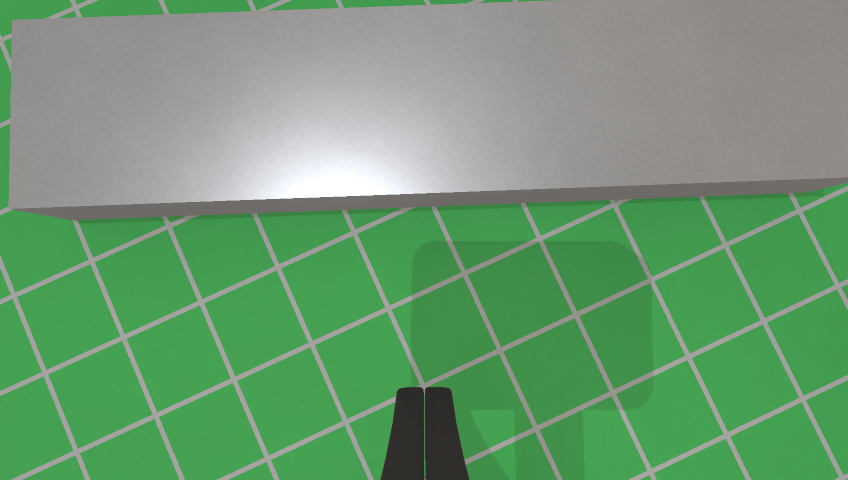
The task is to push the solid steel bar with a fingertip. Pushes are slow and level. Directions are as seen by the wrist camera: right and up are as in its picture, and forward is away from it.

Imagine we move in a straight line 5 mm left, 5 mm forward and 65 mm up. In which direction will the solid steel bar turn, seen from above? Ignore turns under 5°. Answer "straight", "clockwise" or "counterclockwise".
clockwise

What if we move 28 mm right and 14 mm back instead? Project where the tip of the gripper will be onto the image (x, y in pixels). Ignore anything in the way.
(586, 416)

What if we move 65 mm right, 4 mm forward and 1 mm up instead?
(736, 385)
